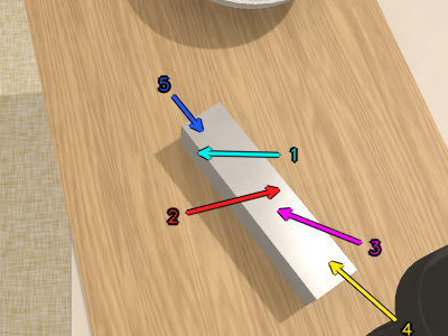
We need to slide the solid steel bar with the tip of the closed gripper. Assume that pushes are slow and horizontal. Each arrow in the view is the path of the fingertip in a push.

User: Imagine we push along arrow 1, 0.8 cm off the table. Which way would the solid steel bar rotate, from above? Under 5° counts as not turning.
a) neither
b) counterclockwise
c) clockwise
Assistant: b

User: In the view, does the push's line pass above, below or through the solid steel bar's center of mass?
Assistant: Above it

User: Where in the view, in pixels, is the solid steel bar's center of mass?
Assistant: [261, 201]

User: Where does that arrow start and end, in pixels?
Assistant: From [277, 154] to [200, 153]
